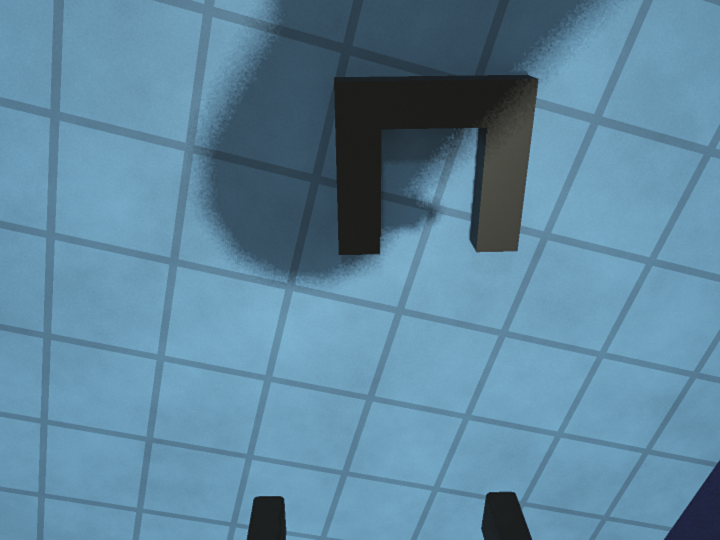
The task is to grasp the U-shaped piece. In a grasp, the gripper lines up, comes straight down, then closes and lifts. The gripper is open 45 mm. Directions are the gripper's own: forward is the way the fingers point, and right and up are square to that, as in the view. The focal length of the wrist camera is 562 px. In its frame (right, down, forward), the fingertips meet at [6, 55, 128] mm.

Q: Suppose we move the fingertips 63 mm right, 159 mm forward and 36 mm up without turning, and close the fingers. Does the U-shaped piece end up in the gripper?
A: Yes.

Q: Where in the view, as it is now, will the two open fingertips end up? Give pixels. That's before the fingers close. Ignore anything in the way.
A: [450, 168] and [546, 168]

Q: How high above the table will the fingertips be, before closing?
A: 8 mm

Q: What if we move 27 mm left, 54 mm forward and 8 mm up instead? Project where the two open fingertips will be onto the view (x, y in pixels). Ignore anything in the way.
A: [212, 349] and [359, 347]
